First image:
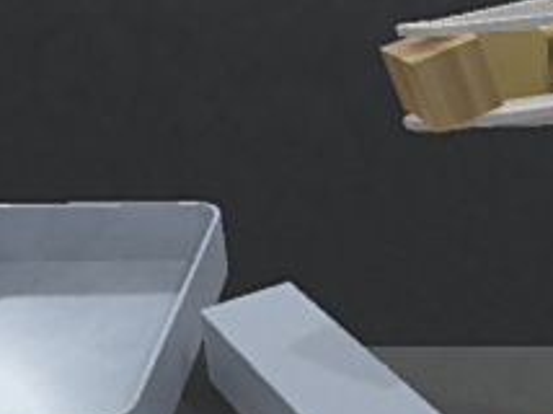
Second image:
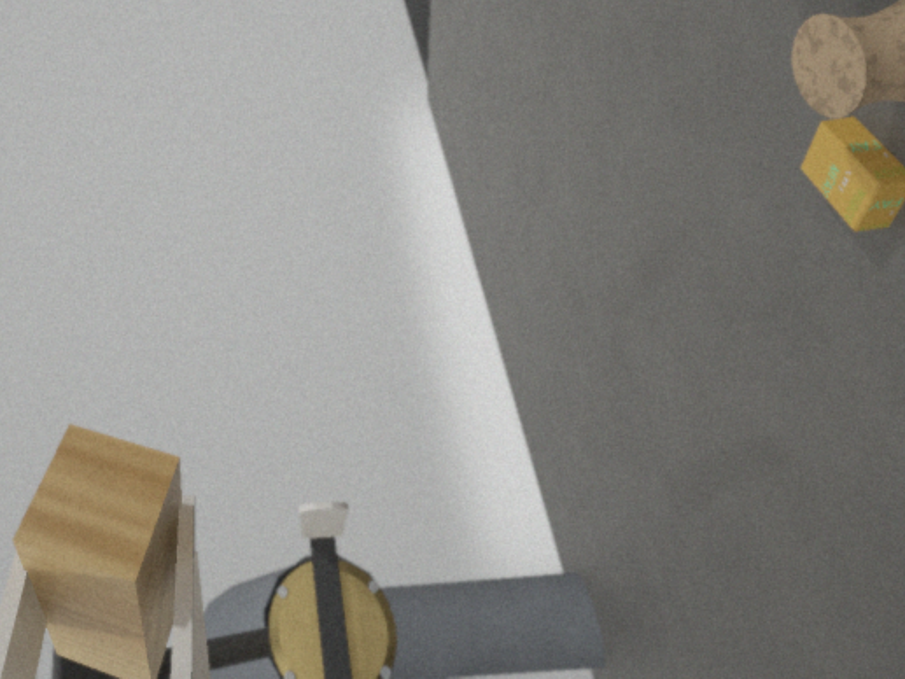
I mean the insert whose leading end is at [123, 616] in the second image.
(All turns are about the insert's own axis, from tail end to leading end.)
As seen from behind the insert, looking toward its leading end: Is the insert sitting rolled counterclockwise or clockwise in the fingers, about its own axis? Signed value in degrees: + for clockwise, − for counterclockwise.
17
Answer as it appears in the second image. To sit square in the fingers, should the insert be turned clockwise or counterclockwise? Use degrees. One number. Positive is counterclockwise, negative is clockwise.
17
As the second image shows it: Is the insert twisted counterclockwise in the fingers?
No
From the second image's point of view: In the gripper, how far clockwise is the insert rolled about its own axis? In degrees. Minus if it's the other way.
17
